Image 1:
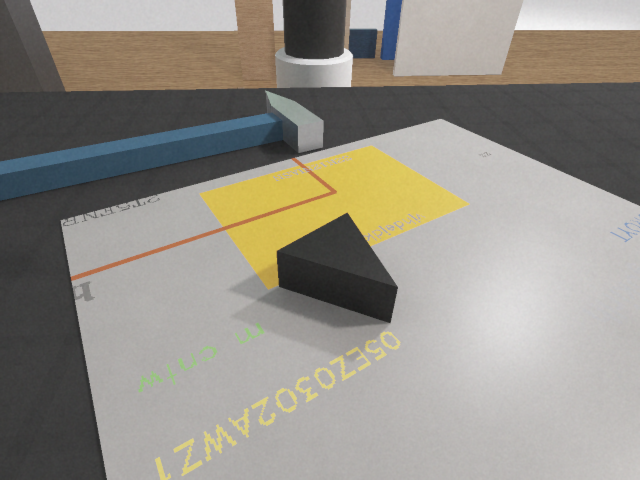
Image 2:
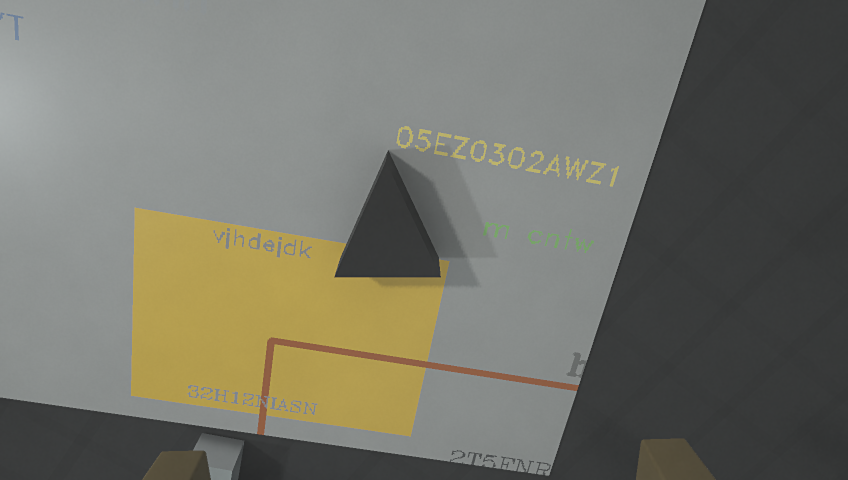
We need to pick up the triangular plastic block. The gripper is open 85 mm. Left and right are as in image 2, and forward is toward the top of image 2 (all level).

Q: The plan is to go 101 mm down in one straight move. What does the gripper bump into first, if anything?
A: Nothing
